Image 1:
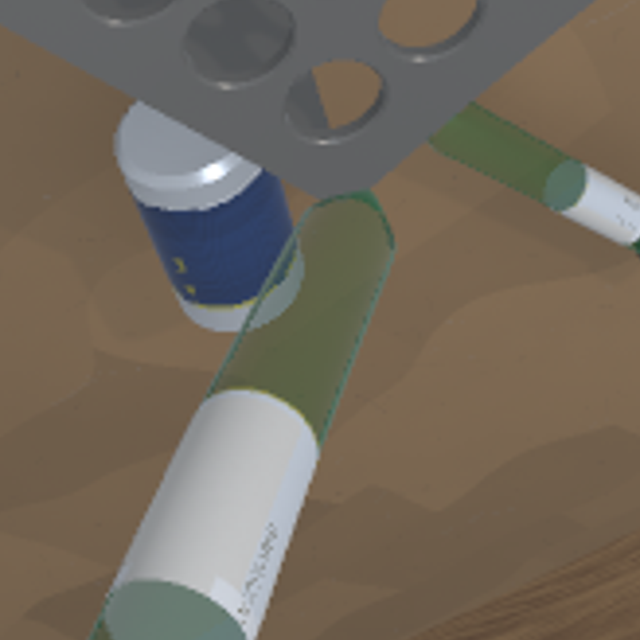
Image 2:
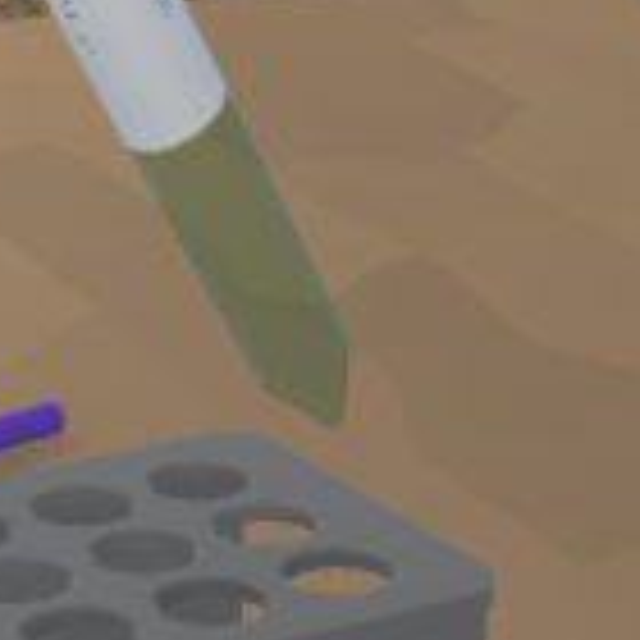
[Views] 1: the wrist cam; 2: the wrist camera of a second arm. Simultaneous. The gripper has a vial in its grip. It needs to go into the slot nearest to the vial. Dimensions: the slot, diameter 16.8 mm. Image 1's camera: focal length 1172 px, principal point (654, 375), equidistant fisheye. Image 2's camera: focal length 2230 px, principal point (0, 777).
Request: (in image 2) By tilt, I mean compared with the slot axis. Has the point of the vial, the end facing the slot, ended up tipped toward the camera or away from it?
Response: Away from it

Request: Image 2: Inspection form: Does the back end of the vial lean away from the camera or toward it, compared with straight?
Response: The back end leans 24° toward the camera.

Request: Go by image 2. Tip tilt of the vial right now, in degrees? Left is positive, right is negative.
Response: -22°

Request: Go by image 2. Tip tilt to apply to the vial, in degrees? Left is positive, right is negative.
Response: +22°

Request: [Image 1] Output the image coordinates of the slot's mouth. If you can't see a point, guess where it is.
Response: (335, 103)

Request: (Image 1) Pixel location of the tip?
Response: (366, 199)

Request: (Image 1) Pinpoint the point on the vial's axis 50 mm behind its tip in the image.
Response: (270, 406)

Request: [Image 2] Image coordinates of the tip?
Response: (333, 418)

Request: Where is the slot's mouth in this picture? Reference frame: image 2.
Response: (339, 569)

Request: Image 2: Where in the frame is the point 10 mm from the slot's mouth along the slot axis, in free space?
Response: (341, 507)

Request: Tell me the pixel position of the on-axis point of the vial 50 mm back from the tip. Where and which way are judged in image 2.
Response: (194, 151)

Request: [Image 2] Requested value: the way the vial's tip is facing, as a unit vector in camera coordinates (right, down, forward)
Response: [0.46, 0.58, 0.67]

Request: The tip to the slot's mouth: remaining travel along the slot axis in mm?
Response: 23.8 mm

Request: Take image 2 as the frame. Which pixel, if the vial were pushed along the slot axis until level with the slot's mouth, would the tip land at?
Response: (329, 570)

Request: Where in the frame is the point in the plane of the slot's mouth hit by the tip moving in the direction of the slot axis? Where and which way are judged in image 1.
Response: (332, 97)

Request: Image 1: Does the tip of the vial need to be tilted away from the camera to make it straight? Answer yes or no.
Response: no

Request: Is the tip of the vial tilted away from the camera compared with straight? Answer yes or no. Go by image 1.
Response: yes

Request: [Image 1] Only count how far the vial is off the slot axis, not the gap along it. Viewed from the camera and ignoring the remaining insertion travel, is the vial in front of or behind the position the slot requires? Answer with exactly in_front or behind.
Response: in_front

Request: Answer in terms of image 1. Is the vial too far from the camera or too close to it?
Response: Too close to the camera, by 1.4 mm.

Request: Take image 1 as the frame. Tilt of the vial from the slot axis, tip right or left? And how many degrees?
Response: Right, 21°

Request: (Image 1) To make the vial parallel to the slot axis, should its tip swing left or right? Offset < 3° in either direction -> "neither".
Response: Left
